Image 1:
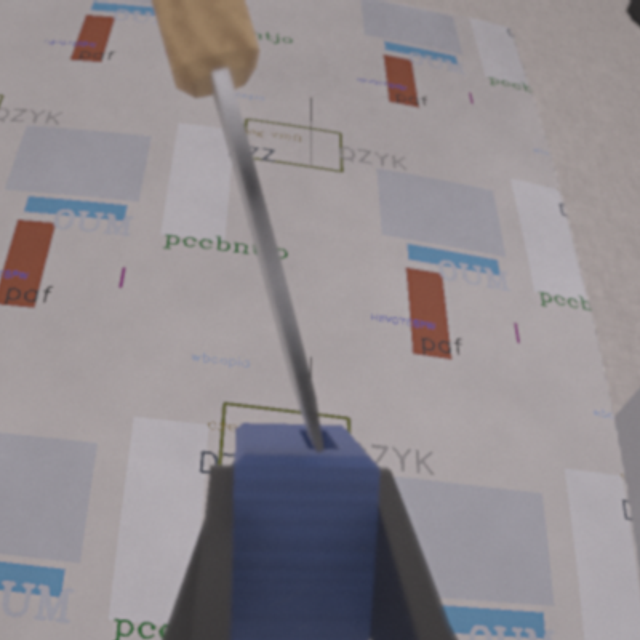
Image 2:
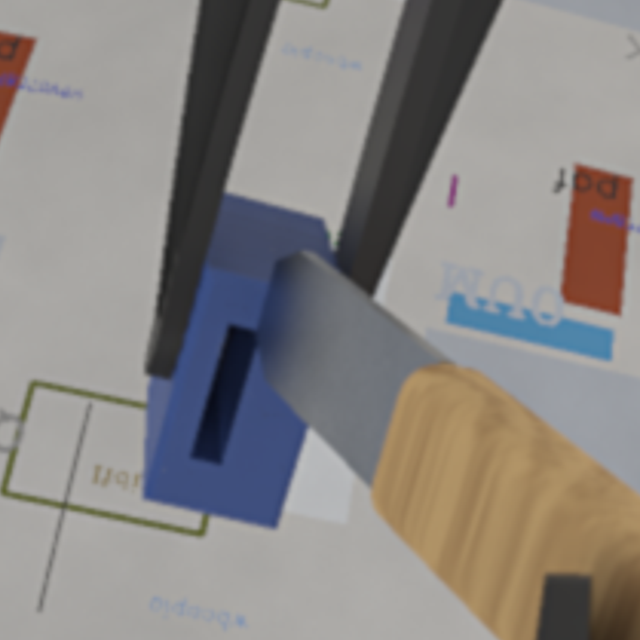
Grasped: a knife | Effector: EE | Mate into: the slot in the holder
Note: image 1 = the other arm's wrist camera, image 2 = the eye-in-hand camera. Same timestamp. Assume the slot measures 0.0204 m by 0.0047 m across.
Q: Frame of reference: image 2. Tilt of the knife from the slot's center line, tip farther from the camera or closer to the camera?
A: Closer
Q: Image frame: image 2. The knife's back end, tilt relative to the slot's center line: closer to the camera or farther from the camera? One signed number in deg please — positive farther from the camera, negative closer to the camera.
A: 2
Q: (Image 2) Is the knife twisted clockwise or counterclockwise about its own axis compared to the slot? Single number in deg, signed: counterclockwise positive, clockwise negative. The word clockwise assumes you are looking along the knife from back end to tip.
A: 1
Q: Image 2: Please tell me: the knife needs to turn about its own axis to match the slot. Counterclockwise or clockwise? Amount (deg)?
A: 1° clockwise
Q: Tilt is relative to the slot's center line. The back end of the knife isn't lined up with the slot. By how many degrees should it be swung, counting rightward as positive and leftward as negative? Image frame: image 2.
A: -17°
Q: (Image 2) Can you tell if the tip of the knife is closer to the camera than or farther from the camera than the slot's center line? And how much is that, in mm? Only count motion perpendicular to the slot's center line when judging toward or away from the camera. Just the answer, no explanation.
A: 13.7 mm closer
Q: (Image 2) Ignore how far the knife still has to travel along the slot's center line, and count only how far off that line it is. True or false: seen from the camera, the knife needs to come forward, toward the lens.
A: False
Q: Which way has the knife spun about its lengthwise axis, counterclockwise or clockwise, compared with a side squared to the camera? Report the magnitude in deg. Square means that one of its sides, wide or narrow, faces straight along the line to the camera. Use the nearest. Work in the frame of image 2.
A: 30° counterclockwise
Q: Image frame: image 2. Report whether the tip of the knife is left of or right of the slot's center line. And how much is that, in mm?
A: 7.2 mm right
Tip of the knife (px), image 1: (316, 443)
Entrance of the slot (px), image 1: (317, 438)
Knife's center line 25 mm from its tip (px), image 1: (270, 266)
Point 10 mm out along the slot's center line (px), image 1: (319, 374)
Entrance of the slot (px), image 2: (224, 395)
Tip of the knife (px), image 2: (268, 298)
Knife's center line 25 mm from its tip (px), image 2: (337, 360)
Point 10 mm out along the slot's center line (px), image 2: (226, 423)
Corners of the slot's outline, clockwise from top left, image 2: (228, 323), (261, 331), (221, 465), (189, 458)
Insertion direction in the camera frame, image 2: [-0.24, -0.46, 0.85]
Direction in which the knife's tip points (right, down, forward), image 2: [-0.51, -0.44, 0.74]
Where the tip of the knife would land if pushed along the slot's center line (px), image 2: (268, 294)
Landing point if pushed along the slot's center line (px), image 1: (315, 455)
